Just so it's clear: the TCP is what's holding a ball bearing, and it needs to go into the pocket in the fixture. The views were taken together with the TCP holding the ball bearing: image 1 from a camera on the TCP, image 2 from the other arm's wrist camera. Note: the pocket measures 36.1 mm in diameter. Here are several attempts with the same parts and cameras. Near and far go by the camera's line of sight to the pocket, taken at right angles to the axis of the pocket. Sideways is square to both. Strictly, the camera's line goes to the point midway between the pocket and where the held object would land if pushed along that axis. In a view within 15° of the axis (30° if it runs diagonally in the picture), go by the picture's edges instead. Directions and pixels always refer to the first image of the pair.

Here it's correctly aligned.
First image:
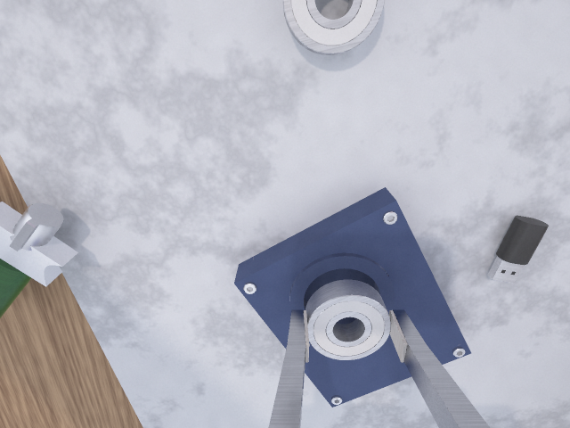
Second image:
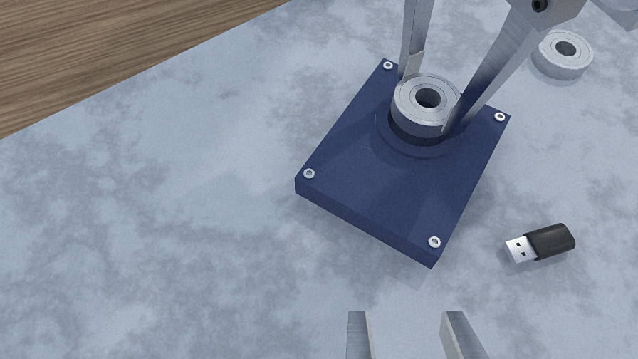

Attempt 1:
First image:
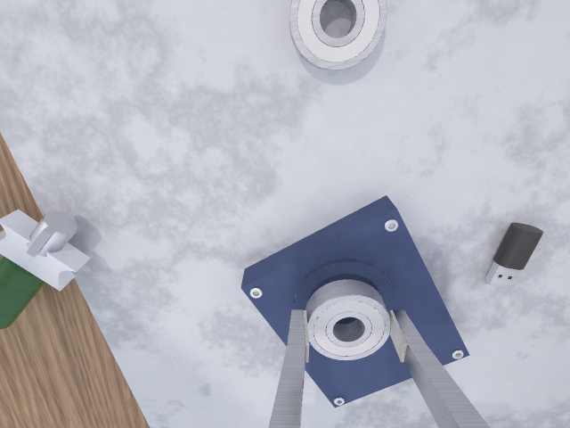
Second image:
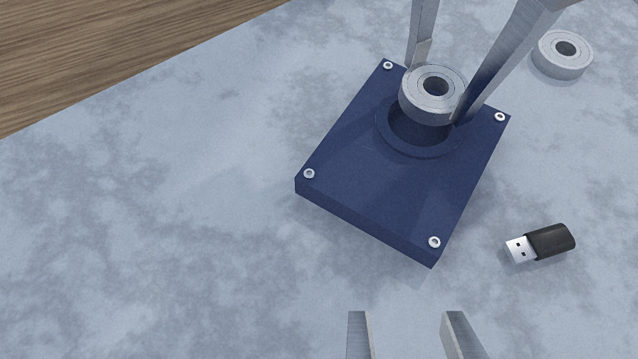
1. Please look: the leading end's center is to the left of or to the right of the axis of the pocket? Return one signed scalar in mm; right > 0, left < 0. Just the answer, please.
-1
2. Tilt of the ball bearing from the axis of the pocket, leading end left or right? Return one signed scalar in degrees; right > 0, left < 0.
0
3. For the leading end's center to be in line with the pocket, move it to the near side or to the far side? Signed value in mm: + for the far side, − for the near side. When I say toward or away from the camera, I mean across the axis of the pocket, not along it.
6

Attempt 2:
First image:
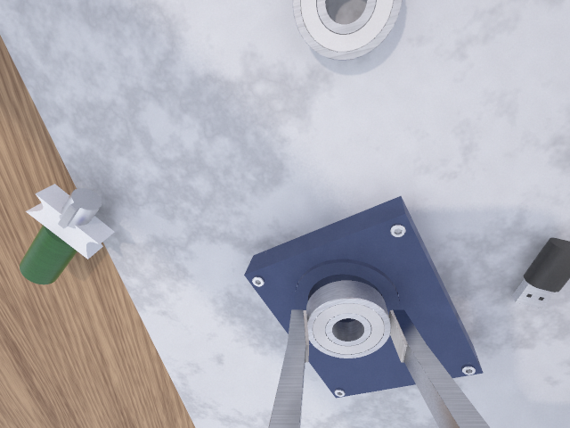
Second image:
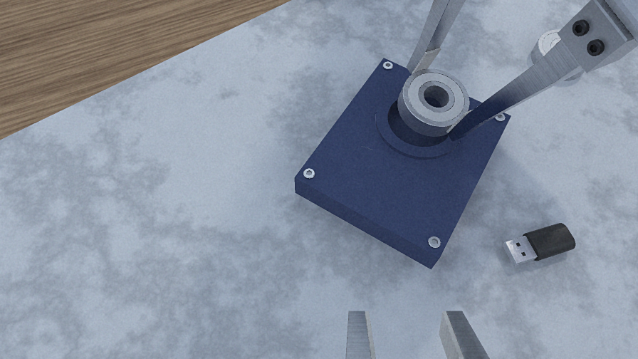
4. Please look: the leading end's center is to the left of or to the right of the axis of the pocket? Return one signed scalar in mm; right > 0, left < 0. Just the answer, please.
0
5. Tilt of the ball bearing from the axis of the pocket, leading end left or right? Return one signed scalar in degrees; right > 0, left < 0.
-8
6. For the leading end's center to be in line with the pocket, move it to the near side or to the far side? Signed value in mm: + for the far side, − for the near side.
4

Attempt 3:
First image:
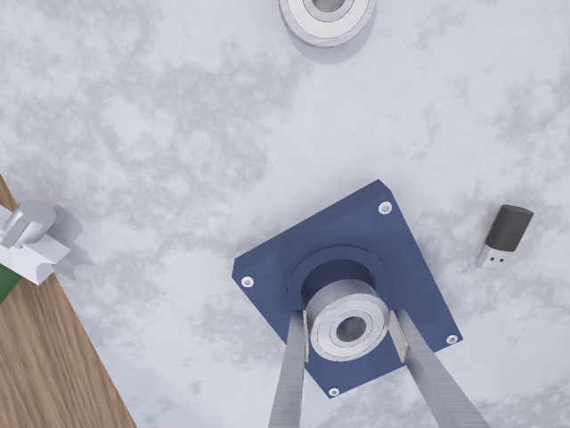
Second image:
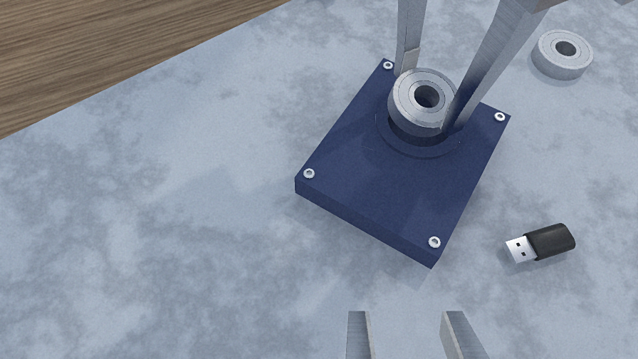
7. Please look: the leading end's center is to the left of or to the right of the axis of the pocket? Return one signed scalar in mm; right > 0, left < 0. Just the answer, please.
-1
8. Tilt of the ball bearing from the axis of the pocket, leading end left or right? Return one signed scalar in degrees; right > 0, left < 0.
-9
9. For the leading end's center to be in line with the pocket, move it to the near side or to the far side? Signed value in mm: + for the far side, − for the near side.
-2

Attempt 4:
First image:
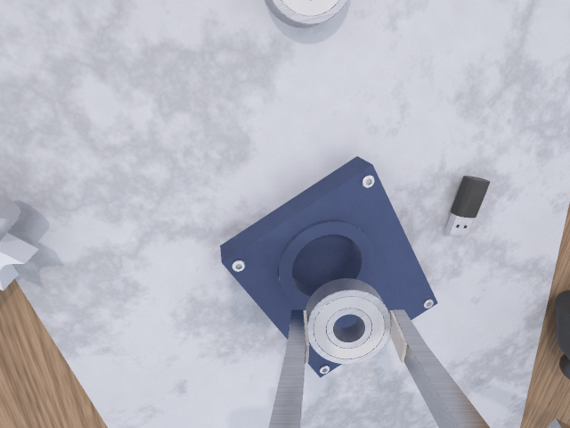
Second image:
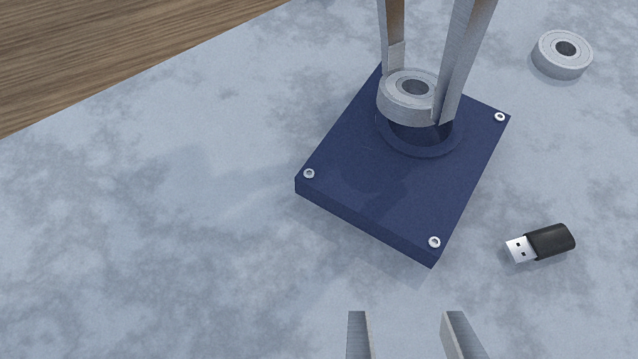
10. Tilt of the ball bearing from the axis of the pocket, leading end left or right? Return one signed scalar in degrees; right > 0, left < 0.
7
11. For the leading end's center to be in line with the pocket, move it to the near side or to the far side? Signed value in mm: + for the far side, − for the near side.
-11
